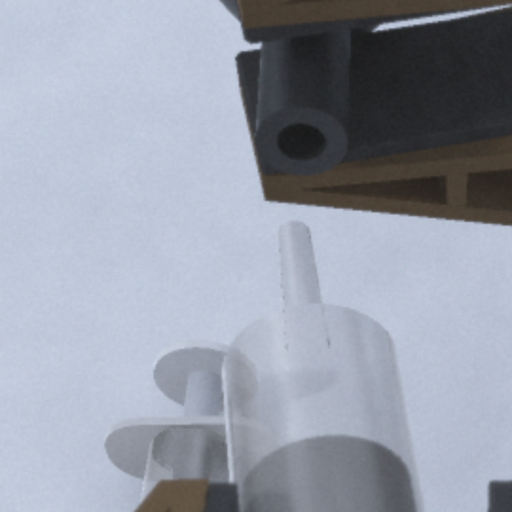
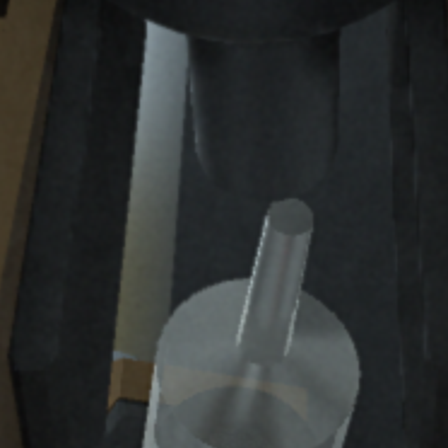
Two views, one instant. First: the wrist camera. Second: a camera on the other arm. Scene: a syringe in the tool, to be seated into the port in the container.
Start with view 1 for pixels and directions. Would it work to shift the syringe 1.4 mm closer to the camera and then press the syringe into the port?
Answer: No. Tilt the syringe's back end 6° left and 9° farther from the camera, pivoting on its tip. Then make that move, and push it straight in.

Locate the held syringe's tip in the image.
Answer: [293, 234]

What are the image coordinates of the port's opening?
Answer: [301, 142]

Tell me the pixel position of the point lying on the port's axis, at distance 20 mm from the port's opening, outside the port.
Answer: [294, 309]

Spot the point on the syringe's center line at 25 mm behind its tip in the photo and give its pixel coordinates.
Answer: [319, 435]

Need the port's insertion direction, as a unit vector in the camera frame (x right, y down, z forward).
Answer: [0.00, -0.87, 0.50]

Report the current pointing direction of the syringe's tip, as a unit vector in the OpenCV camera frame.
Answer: [-0.13, -0.78, 0.61]

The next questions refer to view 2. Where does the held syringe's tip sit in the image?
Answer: [290, 216]

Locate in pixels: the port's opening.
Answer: [266, 139]

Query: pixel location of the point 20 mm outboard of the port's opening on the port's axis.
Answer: [272, 294]

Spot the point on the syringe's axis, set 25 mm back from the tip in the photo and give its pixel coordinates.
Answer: [246, 419]

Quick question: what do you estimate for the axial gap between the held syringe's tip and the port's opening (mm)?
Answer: 10.1 mm

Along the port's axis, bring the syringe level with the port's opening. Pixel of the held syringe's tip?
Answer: [289, 132]

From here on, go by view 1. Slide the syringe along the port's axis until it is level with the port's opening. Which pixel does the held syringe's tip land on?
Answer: [297, 152]

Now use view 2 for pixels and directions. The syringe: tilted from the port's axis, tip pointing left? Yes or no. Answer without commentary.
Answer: No
